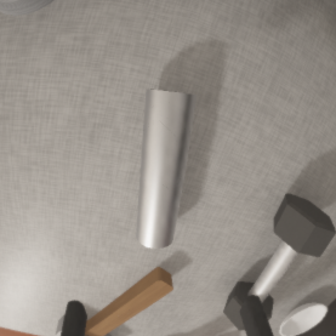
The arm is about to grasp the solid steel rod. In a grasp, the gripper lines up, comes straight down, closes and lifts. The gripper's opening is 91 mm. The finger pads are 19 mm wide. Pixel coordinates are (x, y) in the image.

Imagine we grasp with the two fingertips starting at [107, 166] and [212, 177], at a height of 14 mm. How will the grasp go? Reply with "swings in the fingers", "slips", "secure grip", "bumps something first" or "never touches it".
secure grip
